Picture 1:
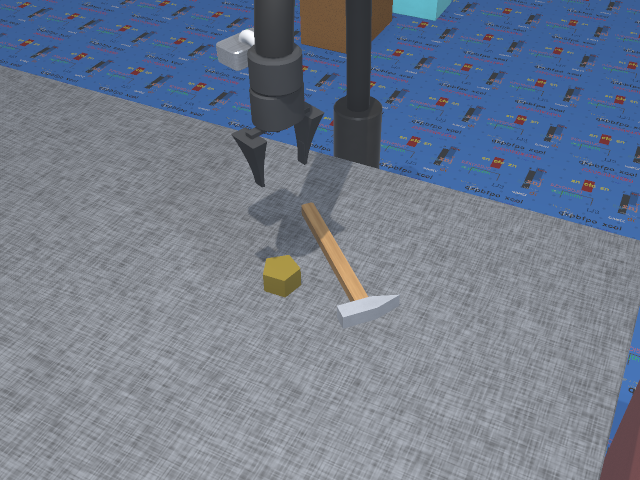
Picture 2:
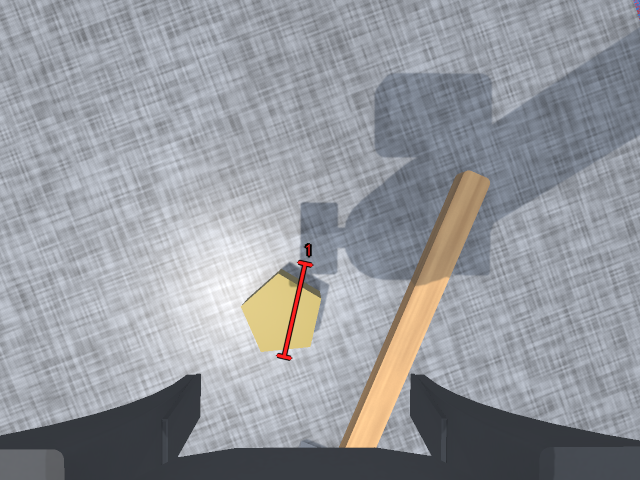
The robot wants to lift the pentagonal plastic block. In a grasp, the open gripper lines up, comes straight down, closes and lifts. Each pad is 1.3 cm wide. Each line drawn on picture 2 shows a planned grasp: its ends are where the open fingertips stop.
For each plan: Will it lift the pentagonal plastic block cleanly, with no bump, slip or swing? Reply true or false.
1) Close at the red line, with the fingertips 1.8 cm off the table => true
